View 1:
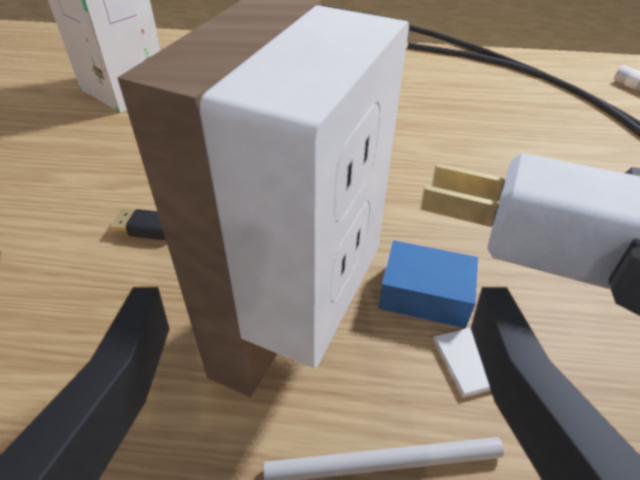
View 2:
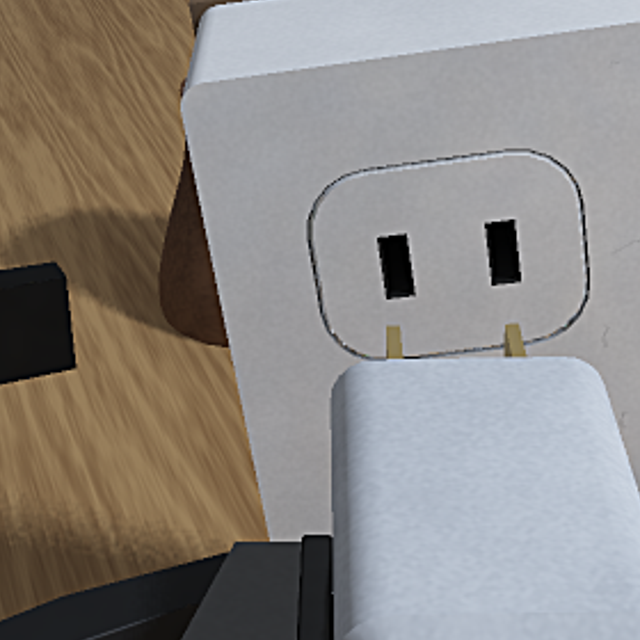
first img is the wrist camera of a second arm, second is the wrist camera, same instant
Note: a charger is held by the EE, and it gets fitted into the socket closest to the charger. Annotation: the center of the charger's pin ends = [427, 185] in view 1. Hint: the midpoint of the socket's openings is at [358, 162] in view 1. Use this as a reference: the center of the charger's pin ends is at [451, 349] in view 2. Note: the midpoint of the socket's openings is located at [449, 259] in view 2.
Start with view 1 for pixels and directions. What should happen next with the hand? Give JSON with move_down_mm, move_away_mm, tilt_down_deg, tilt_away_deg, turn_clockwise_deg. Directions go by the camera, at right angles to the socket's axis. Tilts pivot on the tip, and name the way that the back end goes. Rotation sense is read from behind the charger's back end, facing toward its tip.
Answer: {"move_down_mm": -1.2, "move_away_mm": 0.4, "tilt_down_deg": 2, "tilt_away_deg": 0, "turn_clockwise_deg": -8}
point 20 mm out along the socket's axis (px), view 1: [430, 181]
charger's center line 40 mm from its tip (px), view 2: [485, 565]
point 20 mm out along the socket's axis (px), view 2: [460, 343]
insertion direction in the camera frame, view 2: [0.00, -0.47, 0.88]
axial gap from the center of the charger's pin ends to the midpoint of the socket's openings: 20 mm
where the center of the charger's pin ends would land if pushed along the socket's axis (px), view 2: [441, 266]
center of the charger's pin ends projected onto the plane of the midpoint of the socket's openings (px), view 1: [356, 166]

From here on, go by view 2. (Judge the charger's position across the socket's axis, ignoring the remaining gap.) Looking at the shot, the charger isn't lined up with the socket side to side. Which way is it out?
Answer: Left

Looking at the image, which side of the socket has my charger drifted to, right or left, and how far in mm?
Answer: Left, 1 mm
